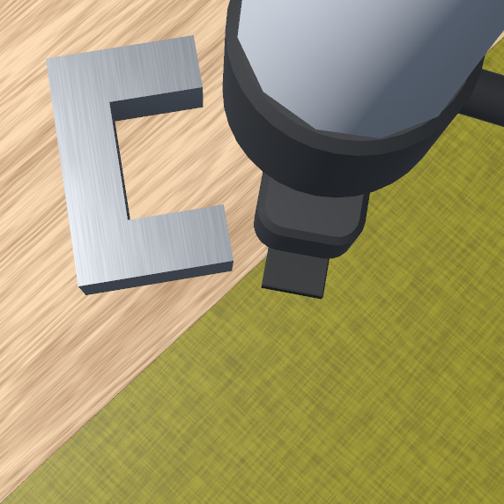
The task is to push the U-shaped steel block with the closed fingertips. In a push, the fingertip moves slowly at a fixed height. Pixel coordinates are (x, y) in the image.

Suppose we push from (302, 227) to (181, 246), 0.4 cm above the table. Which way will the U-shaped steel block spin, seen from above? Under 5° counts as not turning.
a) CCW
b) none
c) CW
c
